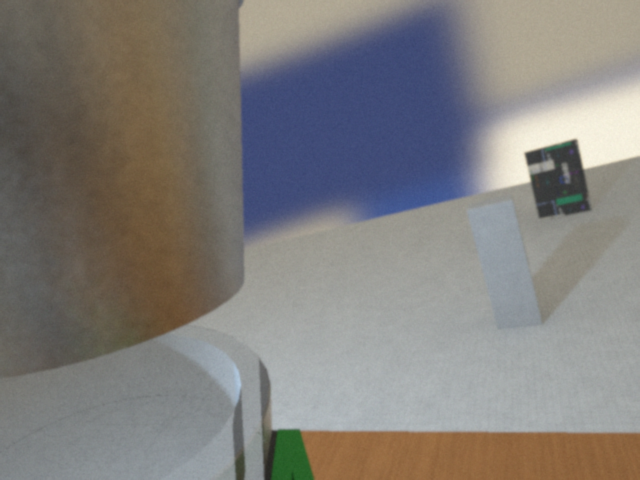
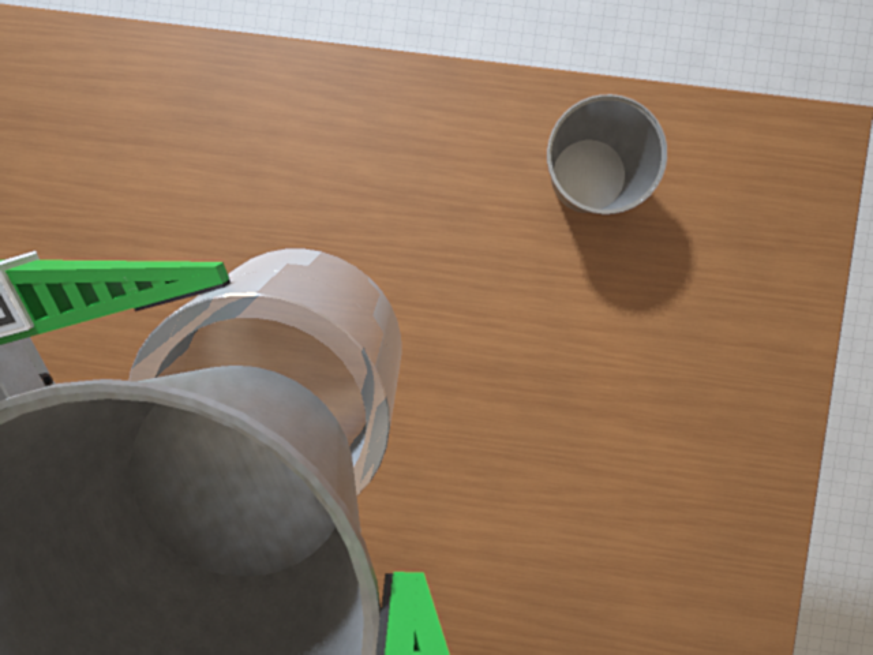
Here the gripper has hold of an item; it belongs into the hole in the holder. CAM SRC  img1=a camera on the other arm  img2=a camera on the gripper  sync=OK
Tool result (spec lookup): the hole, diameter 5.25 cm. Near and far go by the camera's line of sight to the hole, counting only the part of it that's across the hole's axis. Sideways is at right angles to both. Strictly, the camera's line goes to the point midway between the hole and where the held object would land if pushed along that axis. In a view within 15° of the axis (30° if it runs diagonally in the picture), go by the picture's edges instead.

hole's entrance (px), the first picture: [97, 399]
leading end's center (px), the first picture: [105, 306]
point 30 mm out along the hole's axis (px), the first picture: [73, 243]
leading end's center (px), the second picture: [241, 475]
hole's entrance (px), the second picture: [258, 419]
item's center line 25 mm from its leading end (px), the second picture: [197, 534]
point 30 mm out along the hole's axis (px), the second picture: [214, 492]
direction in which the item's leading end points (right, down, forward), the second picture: [-0.02, -0.17, 0.99]
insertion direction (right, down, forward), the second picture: [0.00, -0.33, 0.95]
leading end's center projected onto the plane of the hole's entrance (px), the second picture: [265, 433]
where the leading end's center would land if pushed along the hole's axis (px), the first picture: [118, 398]
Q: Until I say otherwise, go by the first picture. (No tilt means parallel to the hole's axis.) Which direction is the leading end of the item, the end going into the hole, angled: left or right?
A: right
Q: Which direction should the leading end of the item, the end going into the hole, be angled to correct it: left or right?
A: left
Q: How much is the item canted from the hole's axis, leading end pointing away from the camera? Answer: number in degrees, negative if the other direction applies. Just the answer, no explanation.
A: -8
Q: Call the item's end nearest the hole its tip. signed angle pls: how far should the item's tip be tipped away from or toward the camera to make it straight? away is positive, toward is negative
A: +8°
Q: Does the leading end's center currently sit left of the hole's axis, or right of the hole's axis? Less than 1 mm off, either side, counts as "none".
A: right
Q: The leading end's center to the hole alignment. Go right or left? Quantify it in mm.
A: 3.5 mm left
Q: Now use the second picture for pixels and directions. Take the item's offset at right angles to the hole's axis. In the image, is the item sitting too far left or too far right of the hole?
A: Right
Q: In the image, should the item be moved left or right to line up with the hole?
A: Left
